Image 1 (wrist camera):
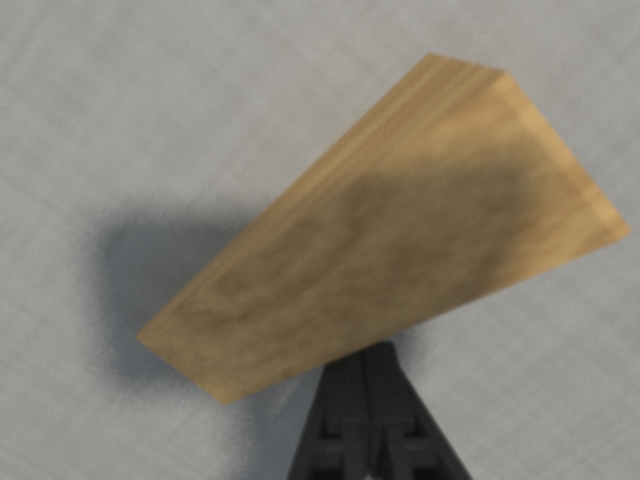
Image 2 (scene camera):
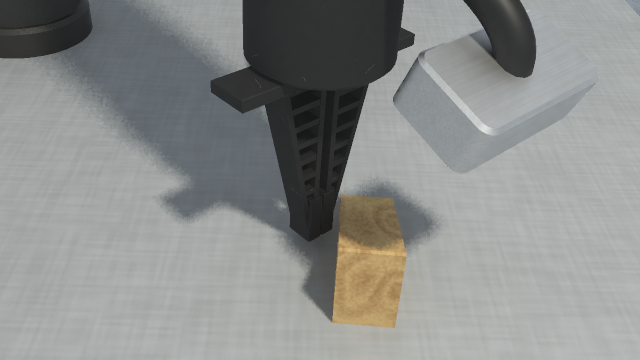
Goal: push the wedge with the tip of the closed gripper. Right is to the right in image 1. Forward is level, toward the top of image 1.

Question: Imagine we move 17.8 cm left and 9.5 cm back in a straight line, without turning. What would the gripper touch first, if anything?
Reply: The wedge
